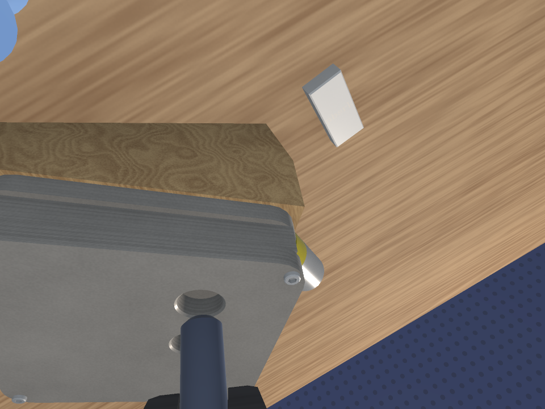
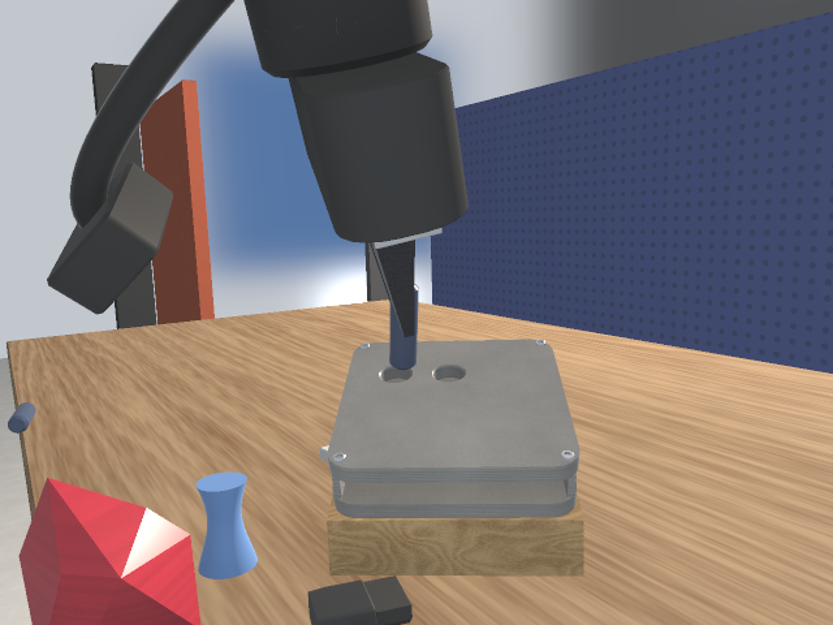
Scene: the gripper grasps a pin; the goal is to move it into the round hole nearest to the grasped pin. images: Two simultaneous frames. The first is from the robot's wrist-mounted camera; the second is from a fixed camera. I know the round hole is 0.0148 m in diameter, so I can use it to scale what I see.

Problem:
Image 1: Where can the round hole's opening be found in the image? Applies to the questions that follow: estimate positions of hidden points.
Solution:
(200, 304)

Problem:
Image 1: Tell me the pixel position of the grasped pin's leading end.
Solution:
(201, 321)

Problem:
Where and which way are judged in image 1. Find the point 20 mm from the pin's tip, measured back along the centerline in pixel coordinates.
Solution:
(203, 388)

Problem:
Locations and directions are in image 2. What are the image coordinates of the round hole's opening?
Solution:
(395, 373)

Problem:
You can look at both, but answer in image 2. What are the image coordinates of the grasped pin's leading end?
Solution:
(402, 365)

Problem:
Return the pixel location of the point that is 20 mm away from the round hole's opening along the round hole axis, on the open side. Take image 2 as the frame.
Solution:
(393, 336)

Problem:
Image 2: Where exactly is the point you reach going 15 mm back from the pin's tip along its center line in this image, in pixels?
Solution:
(403, 336)

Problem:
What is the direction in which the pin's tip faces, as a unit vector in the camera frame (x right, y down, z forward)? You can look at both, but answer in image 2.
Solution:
[-0.03, 0.93, 0.38]

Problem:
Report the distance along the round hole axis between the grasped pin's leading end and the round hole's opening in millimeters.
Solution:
3.7 mm

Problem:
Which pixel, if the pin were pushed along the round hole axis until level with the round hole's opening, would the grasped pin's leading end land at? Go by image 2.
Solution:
(403, 372)

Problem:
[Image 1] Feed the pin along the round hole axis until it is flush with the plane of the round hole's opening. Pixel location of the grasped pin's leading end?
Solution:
(201, 311)

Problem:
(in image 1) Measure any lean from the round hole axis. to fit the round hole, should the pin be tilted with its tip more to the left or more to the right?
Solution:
right

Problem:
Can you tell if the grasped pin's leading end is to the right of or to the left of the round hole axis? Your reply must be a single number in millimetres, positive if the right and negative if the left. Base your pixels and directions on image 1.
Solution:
+0.6

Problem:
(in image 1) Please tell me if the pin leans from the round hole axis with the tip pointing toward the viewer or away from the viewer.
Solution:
toward

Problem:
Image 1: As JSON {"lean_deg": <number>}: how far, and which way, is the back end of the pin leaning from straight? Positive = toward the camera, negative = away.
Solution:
{"lean_deg": -5}

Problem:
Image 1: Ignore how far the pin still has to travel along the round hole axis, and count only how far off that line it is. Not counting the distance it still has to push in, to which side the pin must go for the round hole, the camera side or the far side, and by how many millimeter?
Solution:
To the camera side, 3.6 mm.

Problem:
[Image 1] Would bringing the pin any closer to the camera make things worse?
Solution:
No

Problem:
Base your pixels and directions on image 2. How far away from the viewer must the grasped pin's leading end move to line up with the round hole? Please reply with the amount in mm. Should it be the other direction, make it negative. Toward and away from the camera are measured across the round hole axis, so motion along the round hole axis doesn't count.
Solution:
-0.6
